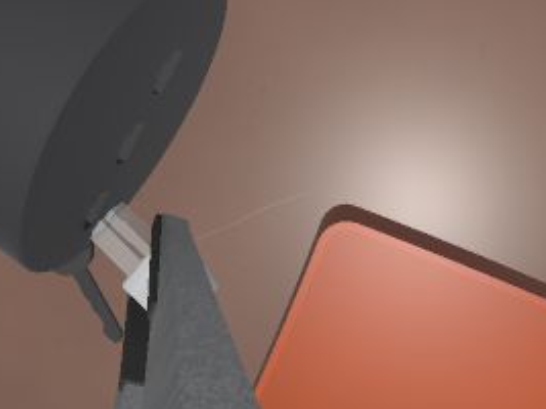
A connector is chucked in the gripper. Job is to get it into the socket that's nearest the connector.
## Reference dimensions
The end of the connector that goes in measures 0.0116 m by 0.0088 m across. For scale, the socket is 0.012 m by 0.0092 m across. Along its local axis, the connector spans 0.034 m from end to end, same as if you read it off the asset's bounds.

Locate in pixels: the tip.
(106, 219)
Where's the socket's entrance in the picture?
(96, 209)
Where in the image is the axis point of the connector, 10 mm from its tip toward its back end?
(132, 245)
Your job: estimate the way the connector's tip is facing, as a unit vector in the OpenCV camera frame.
[-0.72, -0.68, 0.11]
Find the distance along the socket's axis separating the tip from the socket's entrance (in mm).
4
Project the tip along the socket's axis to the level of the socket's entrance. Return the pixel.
(95, 212)
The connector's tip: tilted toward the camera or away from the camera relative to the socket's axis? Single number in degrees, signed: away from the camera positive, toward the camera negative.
-3
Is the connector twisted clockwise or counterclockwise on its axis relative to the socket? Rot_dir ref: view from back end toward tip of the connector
Counterclockwise
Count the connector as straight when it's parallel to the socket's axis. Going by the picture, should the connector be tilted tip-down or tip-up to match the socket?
tip-down
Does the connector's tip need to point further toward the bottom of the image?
Yes
